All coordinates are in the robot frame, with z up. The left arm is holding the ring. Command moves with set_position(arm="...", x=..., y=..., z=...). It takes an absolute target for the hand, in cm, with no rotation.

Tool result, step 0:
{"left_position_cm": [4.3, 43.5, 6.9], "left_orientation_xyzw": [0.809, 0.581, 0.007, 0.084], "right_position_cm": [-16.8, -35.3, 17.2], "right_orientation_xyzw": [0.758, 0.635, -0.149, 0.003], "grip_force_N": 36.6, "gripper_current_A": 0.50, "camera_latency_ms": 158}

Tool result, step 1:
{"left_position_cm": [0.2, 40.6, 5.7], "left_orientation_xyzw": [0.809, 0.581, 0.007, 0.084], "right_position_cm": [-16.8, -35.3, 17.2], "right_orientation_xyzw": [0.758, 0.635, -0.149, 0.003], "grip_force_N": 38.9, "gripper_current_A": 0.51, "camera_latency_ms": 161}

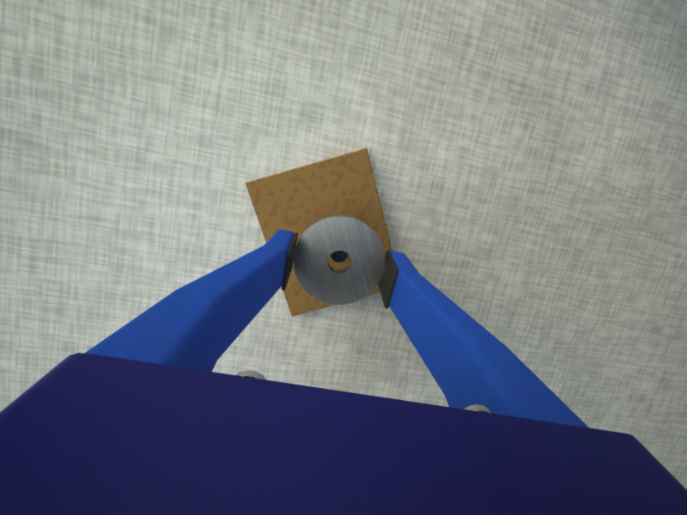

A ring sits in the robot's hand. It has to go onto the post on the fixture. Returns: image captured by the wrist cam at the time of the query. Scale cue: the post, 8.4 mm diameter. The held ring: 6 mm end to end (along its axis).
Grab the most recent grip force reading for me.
38.9 N

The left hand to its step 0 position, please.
set_position(arm="left", x=4.3, y=43.5, z=6.9)

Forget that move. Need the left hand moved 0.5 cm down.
set_position(arm="left", x=0.2, y=40.6, z=5.2)
